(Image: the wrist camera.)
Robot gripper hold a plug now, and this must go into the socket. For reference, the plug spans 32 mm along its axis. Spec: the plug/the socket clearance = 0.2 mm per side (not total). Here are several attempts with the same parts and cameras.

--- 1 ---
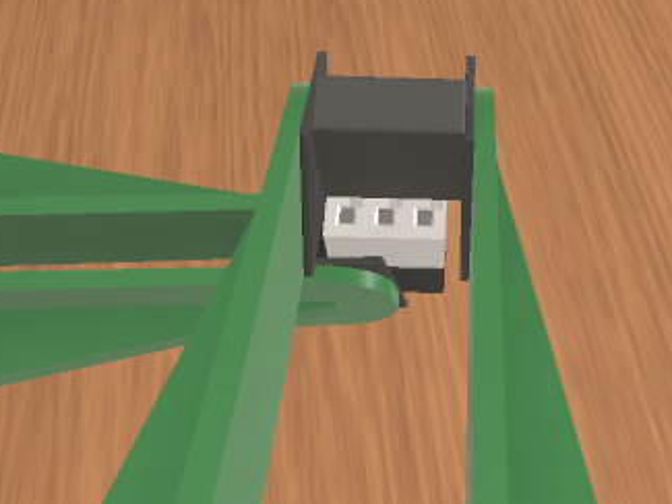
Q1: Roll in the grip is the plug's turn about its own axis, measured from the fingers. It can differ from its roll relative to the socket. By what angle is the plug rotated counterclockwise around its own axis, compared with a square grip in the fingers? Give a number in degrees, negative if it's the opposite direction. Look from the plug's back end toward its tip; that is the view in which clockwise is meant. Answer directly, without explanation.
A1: 0
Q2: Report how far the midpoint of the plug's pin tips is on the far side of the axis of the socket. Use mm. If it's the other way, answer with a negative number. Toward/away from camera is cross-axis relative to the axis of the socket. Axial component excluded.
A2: 0
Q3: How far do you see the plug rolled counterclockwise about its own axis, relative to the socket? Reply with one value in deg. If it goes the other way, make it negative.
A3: 0
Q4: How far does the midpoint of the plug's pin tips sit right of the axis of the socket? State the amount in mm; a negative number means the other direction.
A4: +2
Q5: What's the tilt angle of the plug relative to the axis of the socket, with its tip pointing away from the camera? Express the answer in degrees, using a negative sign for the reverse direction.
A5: +2
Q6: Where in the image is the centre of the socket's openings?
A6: [385, 215]
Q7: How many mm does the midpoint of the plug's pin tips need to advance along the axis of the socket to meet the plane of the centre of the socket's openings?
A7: 5 mm

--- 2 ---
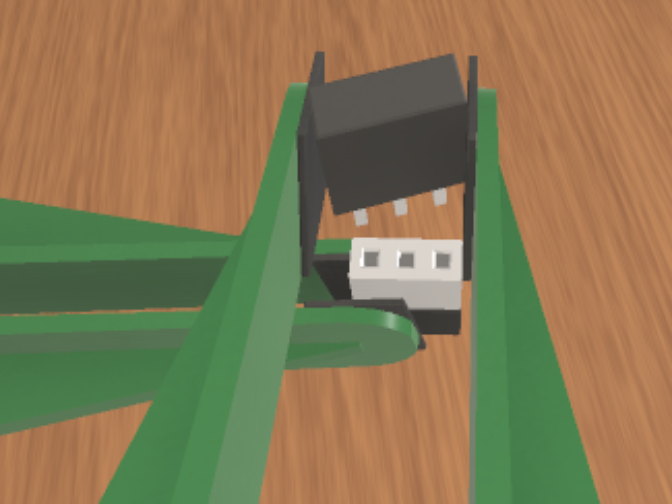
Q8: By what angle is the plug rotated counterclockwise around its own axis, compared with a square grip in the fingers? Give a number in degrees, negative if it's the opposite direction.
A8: +16
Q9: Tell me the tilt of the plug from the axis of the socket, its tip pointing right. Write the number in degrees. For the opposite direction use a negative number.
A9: +1
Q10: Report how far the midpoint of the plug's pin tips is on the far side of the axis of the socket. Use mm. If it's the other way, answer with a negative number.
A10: -2
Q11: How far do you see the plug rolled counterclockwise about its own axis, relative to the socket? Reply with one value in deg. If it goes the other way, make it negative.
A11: +16
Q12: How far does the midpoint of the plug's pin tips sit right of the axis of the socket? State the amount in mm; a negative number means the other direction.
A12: 0
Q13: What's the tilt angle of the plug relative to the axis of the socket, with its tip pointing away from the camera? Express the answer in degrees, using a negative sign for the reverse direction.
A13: +2
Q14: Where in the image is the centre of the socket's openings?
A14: [406, 258]
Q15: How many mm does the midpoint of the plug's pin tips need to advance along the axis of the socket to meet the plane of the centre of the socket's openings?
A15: 21 mm
